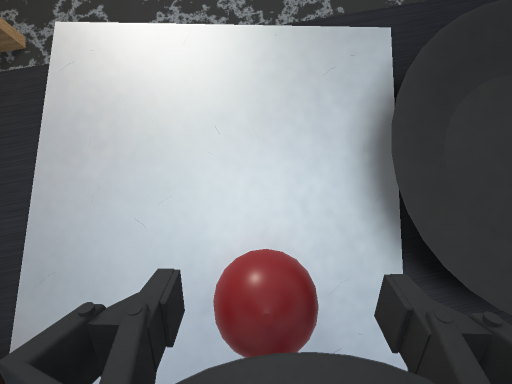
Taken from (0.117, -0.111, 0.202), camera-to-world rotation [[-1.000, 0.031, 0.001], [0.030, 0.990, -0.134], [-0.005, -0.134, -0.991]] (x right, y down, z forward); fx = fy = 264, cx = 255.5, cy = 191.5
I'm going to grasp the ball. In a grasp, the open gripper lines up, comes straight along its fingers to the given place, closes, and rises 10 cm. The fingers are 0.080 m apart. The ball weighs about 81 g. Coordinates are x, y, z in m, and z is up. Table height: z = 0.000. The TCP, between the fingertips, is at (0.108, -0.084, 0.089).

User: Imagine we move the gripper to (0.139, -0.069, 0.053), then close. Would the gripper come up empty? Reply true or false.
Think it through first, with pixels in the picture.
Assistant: Open fingertips: (144, 304) and (292, 308)
Their height above the table: 0.053 m
Way in: a finger hits the ball at (294, 339).
Answer: true

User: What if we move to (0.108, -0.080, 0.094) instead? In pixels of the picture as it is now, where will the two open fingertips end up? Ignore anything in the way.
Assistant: (179, 302) and (384, 307)

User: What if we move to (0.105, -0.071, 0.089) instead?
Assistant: (190, 322) and (389, 327)
